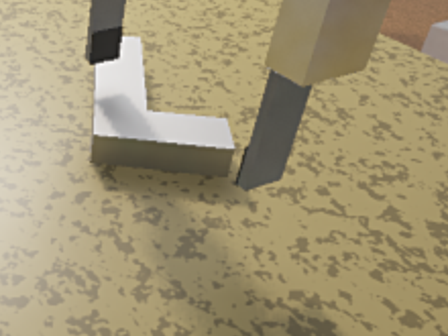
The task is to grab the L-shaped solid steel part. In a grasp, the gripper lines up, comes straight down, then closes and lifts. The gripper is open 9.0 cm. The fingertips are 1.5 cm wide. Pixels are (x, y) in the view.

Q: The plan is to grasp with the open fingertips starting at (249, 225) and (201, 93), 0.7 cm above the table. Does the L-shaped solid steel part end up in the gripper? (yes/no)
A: yes
